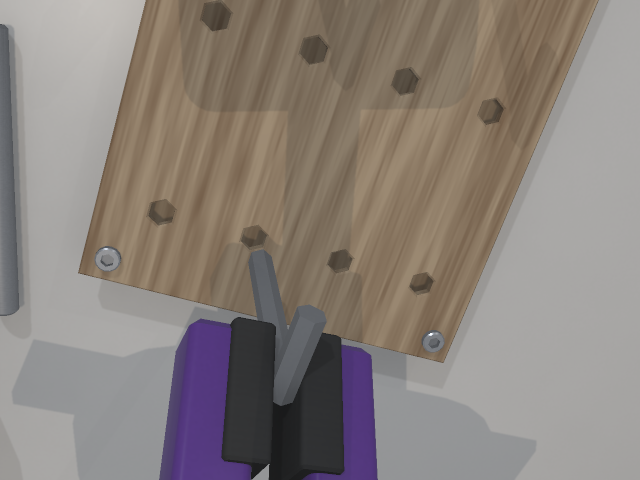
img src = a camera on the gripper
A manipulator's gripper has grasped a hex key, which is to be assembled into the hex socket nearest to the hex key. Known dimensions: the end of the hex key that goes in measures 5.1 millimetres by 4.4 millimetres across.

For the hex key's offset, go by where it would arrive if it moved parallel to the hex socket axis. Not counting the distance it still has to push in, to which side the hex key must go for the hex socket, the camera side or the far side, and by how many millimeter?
To the camera side, 1.0 mm.
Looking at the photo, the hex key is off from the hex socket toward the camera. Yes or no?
No
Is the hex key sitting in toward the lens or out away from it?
out
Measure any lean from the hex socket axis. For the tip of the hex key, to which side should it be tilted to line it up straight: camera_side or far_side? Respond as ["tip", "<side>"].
["tip", "far_side"]
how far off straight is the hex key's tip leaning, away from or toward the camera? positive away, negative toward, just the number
-10°
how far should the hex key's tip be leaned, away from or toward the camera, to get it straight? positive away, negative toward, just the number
+10°
